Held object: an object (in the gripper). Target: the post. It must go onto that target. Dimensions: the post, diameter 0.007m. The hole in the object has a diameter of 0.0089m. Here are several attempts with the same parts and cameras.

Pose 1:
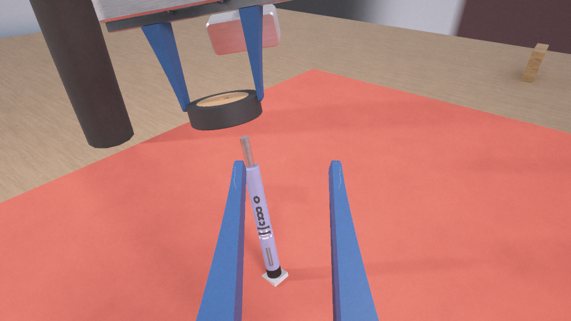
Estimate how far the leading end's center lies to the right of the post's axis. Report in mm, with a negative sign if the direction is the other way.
-8.8
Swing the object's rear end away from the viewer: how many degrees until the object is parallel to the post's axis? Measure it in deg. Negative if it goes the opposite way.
0

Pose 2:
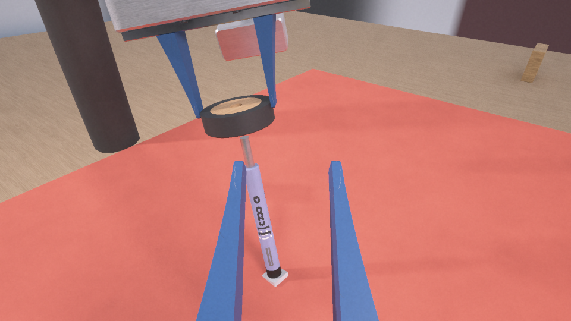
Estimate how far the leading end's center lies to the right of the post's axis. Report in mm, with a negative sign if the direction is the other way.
-0.6
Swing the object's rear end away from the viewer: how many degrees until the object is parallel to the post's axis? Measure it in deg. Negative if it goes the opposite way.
2

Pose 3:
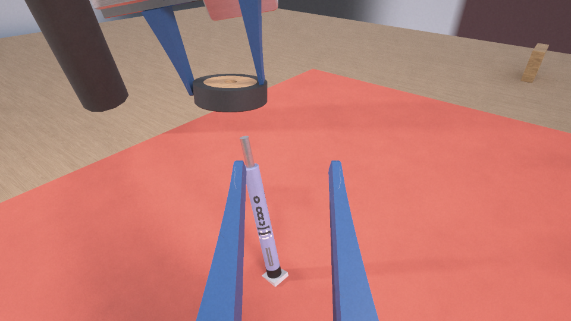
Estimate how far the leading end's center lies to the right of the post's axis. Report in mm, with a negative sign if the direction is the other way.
-3.3
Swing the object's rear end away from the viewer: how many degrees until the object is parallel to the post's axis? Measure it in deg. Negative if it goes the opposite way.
5

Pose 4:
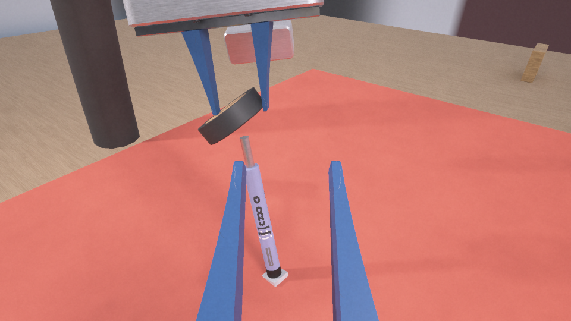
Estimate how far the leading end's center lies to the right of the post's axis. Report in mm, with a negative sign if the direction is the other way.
-2.3
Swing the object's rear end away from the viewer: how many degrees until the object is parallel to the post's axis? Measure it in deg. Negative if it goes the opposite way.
-8

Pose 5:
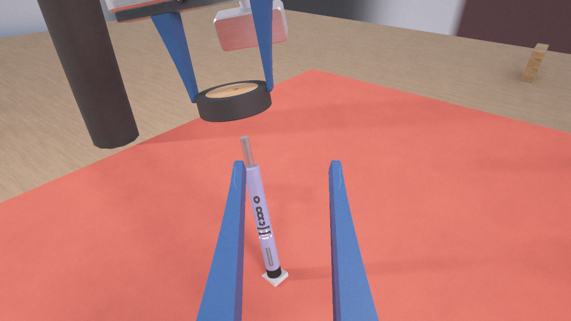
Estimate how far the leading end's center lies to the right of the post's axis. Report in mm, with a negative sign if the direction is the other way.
-1.1
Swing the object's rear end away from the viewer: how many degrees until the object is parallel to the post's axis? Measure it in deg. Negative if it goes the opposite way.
2

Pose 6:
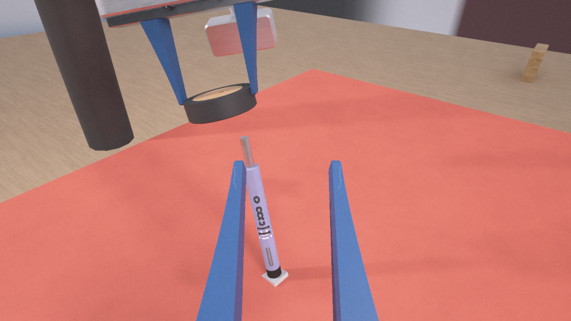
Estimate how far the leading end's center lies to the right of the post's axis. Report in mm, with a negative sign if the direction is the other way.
-10.7
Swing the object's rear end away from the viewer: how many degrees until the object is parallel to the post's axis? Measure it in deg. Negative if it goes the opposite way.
-1

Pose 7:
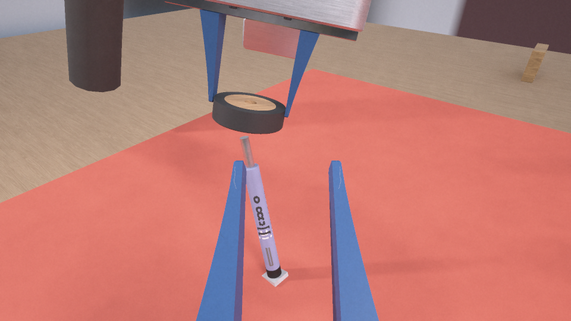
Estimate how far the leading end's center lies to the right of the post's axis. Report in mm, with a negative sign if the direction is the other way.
5.3
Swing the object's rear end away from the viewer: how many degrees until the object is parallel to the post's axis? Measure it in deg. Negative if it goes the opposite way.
5
